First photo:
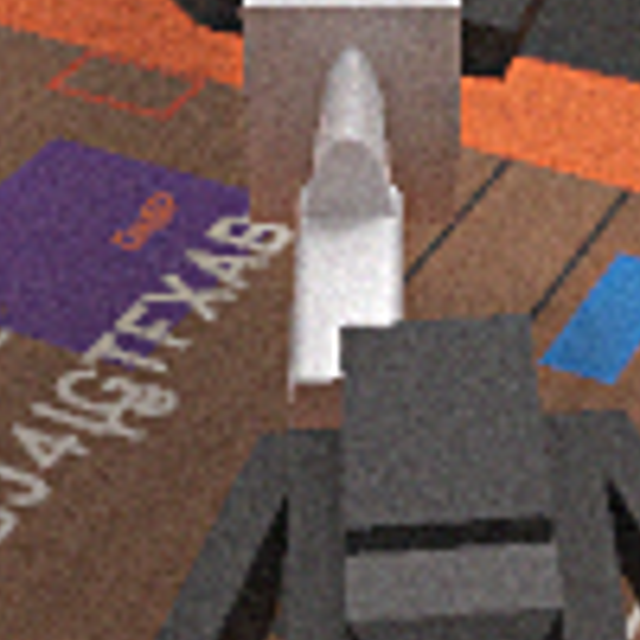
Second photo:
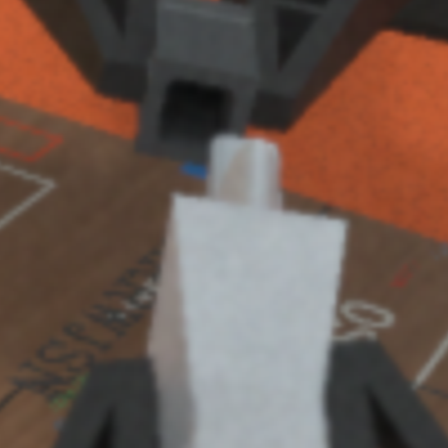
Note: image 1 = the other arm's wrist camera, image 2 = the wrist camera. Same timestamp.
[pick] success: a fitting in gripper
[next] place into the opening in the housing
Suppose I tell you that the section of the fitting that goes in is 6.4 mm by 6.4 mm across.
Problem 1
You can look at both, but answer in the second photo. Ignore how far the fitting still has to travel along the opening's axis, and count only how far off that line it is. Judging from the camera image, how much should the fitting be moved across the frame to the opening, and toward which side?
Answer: 4.2 mm toward the left
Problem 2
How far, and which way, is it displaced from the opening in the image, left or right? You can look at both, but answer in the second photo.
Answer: 4.2 mm right
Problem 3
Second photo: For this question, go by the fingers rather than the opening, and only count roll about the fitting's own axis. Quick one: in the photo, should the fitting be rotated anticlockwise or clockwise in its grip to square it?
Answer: It should be rotated anticlockwise in its grip.
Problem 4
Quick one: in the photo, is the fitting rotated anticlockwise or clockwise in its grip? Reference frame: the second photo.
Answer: It's rotated clockwise in its grip.
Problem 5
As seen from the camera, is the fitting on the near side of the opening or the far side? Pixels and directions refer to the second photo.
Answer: far
